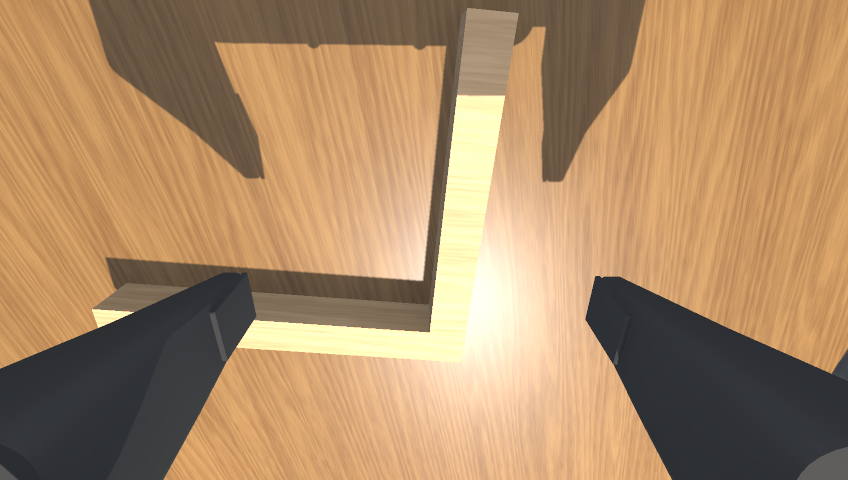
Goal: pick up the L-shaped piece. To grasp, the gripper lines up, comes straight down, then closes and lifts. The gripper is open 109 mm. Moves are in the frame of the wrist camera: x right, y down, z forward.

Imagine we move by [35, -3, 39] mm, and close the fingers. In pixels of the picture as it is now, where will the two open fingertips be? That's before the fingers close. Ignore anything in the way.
[375, 275] and [631, 277]

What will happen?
It's held firmly, and lifts cleanly.

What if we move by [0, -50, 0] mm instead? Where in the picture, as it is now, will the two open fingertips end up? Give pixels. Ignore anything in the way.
[252, 138] and [589, 142]
